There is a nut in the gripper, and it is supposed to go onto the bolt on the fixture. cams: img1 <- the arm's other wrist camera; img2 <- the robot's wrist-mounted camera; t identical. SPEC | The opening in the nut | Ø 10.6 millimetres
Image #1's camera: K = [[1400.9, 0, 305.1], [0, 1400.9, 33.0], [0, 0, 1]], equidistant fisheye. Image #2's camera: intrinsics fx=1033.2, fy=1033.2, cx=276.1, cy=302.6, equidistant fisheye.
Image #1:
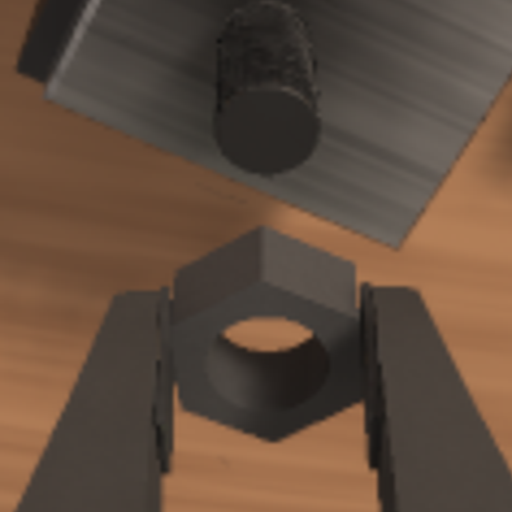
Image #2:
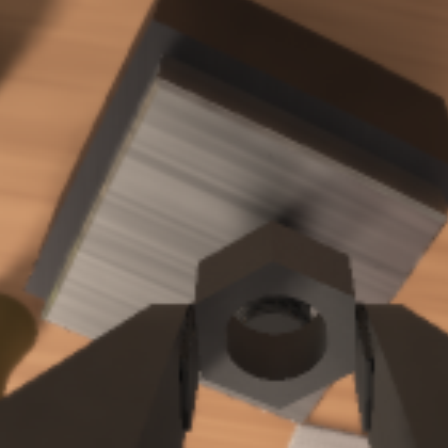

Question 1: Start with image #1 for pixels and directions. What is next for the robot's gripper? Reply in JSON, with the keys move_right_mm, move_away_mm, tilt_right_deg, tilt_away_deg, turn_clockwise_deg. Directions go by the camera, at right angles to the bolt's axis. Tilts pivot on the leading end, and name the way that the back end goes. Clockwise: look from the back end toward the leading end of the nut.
{"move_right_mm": 0.4, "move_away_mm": -13.2, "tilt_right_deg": 1, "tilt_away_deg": -1, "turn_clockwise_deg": 0}

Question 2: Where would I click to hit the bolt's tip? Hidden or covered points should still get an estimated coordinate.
[267, 132]

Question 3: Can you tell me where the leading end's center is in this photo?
[267, 306]

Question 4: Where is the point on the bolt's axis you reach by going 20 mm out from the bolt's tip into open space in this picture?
[271, 257]

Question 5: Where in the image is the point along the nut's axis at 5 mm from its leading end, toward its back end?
[267, 340]

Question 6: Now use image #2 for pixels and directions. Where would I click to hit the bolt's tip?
[273, 343]

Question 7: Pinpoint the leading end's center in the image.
[275, 293]

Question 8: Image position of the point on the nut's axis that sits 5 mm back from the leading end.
[276, 319]

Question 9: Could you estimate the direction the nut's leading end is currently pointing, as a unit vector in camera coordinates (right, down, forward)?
[-0.01, -0.55, 0.84]

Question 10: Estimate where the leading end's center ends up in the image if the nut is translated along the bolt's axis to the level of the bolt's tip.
[275, 251]

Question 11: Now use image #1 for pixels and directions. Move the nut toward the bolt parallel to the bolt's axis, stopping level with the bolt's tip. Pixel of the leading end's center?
[266, 250]
